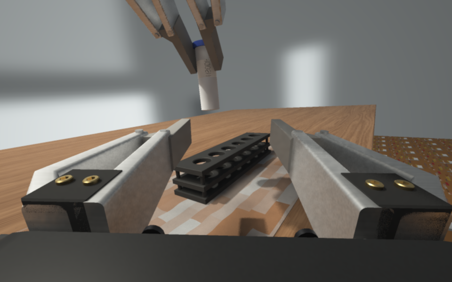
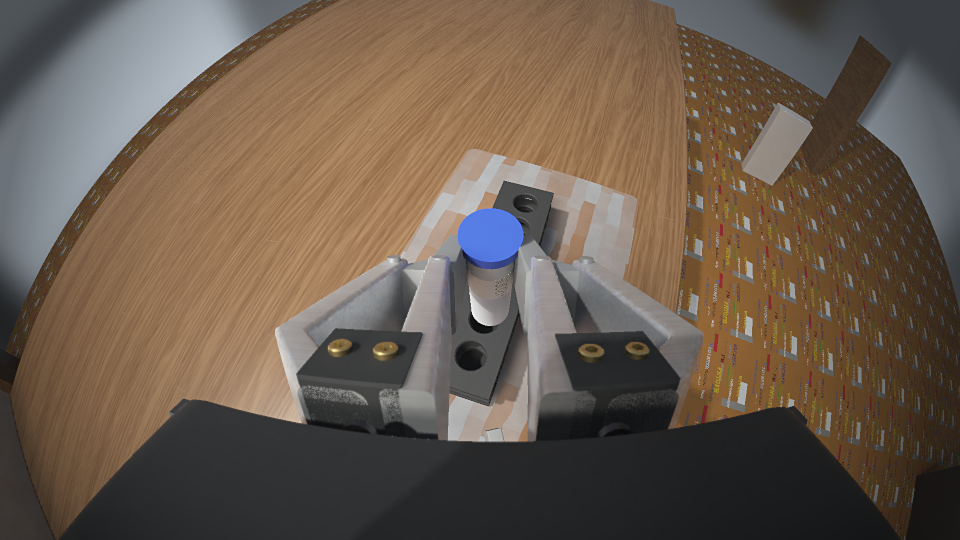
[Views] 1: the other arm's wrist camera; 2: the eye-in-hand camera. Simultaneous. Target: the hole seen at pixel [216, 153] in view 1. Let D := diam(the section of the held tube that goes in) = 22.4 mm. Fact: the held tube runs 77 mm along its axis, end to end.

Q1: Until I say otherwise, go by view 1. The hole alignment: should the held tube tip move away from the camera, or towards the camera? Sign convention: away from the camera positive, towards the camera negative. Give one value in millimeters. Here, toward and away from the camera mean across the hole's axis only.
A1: 18.9
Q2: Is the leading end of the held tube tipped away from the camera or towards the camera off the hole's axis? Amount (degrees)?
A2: 0°
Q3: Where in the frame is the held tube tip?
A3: (210,109)
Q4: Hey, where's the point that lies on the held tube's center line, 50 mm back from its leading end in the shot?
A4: (206,67)
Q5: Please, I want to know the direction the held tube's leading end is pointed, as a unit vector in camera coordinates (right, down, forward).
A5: [0.09, 0.97, 0.21]
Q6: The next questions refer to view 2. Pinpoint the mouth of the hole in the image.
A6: (484,318)
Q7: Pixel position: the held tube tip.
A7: (490,309)
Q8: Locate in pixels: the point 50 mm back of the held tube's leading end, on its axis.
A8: (490,266)
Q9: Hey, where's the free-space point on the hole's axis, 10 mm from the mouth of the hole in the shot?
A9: (484,314)
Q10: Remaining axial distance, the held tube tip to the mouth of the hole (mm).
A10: 62.7 mm
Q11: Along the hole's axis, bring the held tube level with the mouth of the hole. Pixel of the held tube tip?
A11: (490,341)
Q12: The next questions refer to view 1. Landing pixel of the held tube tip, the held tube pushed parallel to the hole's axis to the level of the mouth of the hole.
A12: (215,157)
